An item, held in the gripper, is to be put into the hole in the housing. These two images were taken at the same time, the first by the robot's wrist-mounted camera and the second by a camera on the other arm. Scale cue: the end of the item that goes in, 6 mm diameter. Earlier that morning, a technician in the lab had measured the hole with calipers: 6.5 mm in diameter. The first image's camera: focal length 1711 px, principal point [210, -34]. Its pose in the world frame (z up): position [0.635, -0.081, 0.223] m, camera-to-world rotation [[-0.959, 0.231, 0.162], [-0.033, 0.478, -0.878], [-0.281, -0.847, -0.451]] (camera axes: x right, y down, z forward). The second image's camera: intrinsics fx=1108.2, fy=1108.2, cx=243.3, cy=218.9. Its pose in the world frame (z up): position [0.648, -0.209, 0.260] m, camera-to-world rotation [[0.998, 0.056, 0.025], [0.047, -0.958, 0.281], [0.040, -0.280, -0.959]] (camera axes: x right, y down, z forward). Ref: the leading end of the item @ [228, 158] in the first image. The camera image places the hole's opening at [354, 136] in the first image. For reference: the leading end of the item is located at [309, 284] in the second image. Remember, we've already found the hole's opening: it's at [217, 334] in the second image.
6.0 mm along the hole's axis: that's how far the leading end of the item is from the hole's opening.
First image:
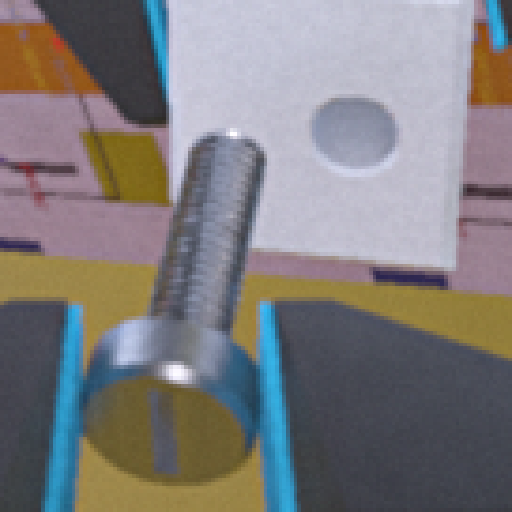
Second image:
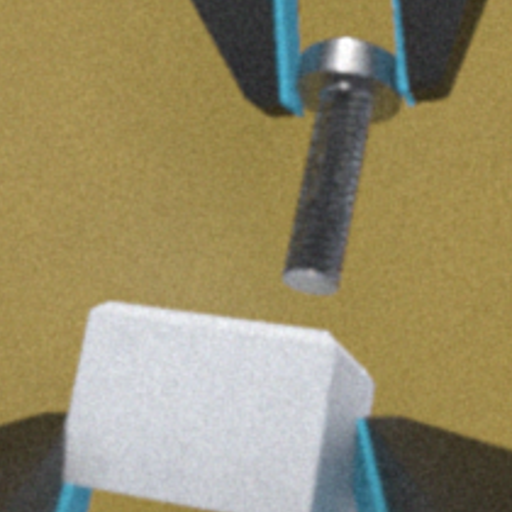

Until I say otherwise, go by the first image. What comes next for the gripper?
Swing the item's tail end 8 deg toward the viewer, pivoting on its tip. Shift the item 8.8 mm to the right. Then push it straight in.
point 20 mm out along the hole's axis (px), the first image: [325, 302]
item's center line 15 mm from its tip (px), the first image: [192, 310]
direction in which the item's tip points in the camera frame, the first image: [0.17, -0.58, 0.80]
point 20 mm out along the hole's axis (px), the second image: [251, 145]
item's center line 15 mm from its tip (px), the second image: [336, 149]
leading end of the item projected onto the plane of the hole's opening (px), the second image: [300, 345]
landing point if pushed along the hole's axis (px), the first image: [240, 114]
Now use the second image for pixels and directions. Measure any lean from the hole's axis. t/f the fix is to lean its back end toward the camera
true
